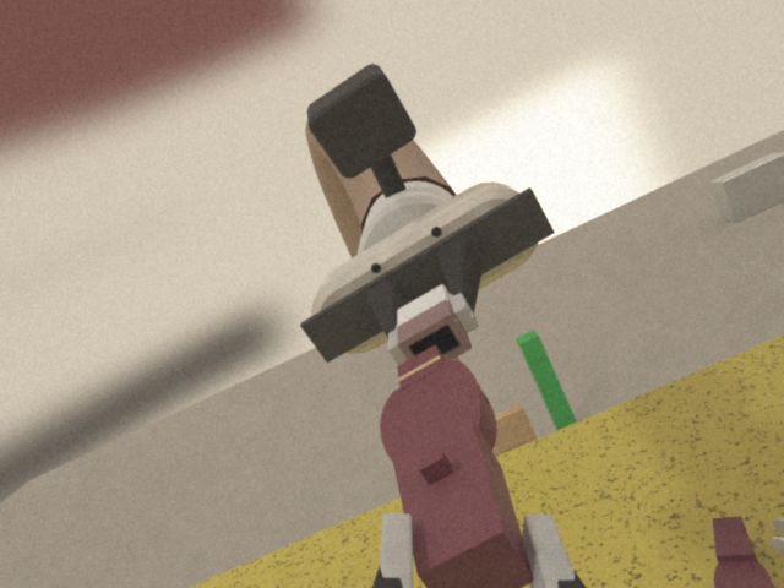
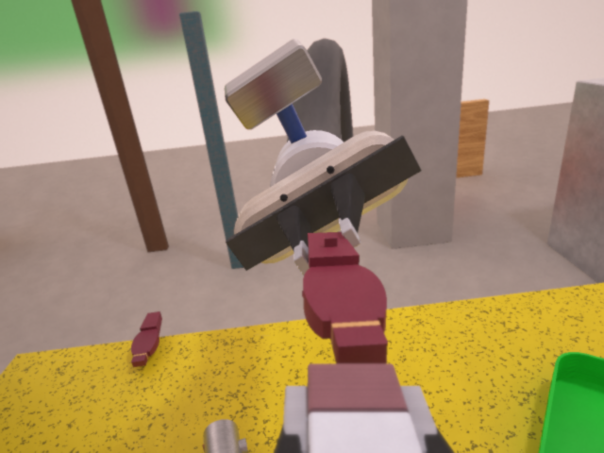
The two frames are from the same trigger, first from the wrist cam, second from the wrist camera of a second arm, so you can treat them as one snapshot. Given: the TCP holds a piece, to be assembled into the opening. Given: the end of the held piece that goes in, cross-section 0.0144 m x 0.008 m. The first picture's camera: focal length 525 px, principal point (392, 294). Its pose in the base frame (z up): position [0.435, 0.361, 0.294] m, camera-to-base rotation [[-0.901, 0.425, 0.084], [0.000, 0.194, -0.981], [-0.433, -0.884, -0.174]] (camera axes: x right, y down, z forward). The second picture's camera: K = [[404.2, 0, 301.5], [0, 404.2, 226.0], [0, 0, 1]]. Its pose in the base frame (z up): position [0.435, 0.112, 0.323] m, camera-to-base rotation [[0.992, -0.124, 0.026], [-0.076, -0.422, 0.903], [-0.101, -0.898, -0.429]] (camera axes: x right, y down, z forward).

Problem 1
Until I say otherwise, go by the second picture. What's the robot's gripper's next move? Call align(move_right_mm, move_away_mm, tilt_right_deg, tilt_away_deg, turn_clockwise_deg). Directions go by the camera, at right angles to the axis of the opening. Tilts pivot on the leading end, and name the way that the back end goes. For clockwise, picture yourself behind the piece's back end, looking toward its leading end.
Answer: align(-5.1, 0.2, 4, 1, -1)
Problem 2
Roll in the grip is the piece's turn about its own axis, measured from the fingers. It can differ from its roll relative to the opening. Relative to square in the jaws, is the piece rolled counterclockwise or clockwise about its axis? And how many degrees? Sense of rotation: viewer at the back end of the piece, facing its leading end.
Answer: counterclockwise, 30 degrees
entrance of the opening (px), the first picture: (434, 346)
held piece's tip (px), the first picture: (422, 364)
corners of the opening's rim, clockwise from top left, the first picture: (409, 346), (447, 325), (459, 345), (422, 366)
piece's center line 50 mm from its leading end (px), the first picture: (444, 452)
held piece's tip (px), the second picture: (362, 356)
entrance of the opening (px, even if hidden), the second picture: (349, 387)
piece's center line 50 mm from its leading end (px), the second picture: (336, 277)
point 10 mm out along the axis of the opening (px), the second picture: (345, 362)
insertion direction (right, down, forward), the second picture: [0.00, 0.33, -0.94]
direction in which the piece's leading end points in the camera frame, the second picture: [0.07, 0.32, -0.94]
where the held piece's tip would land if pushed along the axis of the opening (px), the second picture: (368, 383)
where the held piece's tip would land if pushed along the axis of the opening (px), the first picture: (420, 350)
